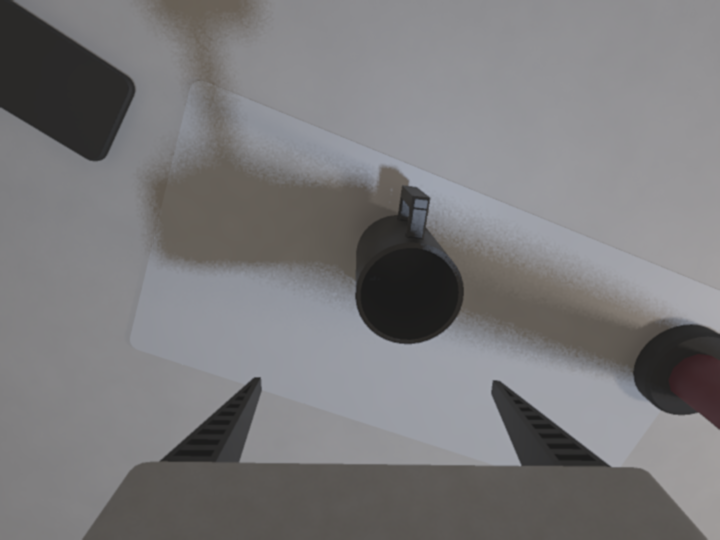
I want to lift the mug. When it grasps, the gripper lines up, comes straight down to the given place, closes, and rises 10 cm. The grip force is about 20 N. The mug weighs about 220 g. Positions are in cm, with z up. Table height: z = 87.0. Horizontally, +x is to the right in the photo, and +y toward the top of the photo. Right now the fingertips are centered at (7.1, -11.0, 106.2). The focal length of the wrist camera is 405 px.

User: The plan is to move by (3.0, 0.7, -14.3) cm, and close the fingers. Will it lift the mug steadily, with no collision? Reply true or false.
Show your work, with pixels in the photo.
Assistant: Open fingertips: (341, 272) and (473, 274)
Their height above the table: 4.9 cm
Way in: clear.
The fingers overlap it by 5.1 cm from their tips.
Width at the pads: 7.1 cm
Once gripped, the pads press on it head-on.
Weight: about 220 g
Center of mass: (402, 262), 0.8 cm horizontally from the middle of where it's gripped
The pads can hold that.
Answer: true

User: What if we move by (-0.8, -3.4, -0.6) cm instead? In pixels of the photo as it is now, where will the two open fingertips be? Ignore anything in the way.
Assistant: (252, 435) and (463, 438)

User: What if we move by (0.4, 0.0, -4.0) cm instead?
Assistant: (285, 341) and (475, 344)
